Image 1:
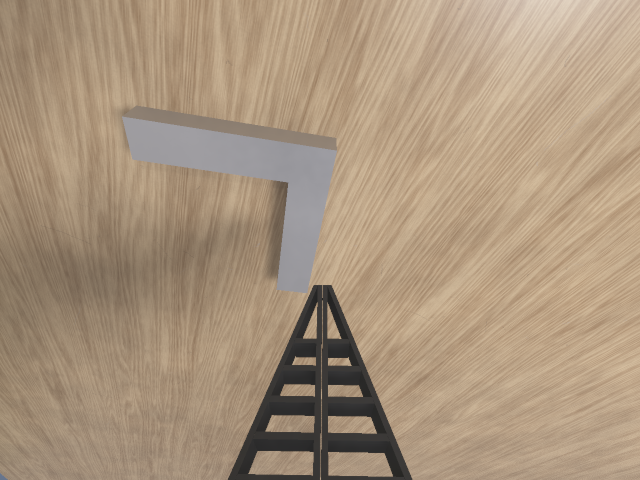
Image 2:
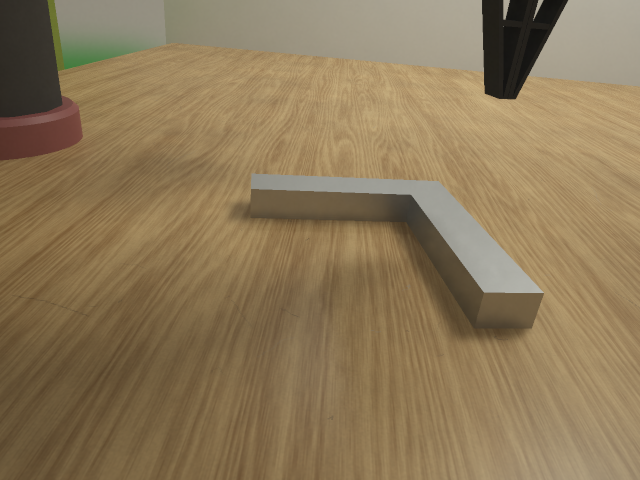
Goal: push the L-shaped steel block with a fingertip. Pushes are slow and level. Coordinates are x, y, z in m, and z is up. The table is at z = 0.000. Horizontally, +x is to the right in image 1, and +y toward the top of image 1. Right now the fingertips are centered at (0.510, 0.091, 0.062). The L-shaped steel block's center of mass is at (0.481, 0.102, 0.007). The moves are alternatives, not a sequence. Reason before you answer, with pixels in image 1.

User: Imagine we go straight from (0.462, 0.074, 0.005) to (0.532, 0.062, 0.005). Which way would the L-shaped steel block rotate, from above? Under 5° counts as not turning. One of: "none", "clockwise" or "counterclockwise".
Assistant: Center of mass: (269, 195)
Path: (242, 234) to (359, 250)
Looking along the push, its line passes 0.032 m right of the center of mass.
Pushing on the right turns it counterclockwise.
Answer: counterclockwise

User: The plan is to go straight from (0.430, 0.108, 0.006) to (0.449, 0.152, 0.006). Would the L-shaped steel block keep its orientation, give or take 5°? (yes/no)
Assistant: Center of mass: (269, 195)
Path: (167, 183) to (181, 92)
Looking along the push, its line passes 0.050 m left of the center of mass.
Pushing on the left turns it clockwise.
Answer: no
